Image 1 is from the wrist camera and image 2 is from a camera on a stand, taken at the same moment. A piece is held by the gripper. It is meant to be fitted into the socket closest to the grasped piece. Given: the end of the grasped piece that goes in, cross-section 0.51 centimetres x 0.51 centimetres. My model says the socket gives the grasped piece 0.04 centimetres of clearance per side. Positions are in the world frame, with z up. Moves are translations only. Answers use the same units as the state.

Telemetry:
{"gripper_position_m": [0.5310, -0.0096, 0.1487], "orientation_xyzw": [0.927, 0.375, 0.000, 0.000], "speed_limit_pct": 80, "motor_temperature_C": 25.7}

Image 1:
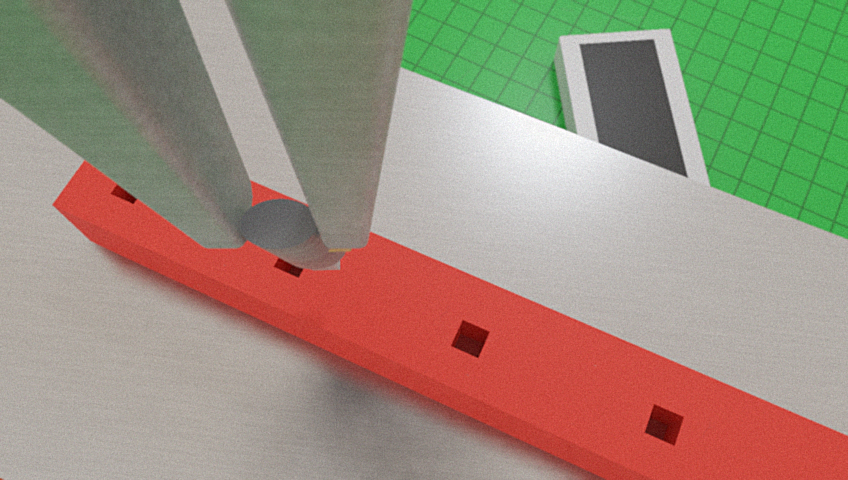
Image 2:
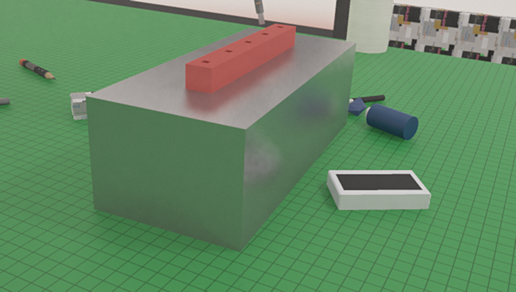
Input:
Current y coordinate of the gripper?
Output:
-0.0096 m

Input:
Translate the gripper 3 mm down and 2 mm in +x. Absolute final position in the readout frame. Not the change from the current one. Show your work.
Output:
Now at [0.5310, -0.0096, 0.1487]
Move by [0.0020, 0.0000, -0.0030]
x: 0.5310 + 0.0020 = 0.5330
y: -0.0096 + 0.0000 = -0.0096
z: 0.1487 - 0.0030 = 0.1457
Final answer: [0.5330, -0.0096, 0.1457]
